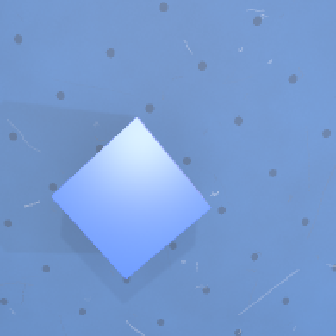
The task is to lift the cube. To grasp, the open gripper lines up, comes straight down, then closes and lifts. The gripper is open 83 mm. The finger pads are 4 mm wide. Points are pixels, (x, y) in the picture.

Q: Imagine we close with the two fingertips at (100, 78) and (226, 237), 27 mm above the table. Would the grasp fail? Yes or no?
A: No
